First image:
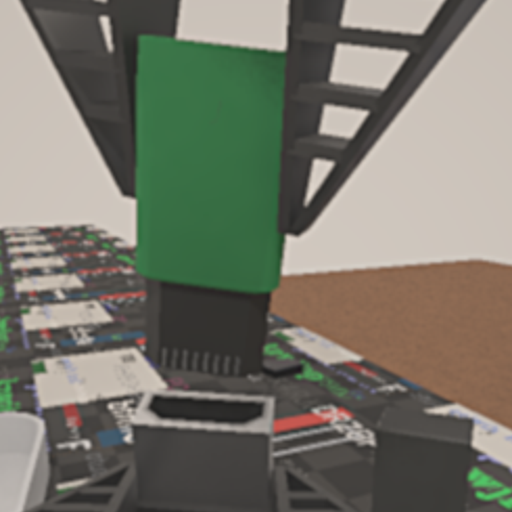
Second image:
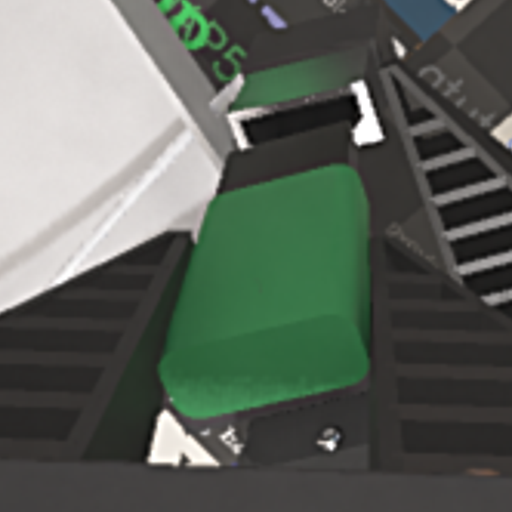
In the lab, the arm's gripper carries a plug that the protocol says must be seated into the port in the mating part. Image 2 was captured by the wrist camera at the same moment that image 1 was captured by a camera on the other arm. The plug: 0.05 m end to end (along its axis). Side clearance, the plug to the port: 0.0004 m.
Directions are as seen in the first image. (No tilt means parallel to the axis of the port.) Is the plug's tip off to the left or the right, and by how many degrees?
The left, 5°
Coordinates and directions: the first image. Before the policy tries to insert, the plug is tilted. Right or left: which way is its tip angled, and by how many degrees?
Left, 5 degrees
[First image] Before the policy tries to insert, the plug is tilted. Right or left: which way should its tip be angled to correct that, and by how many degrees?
Right, 5 degrees
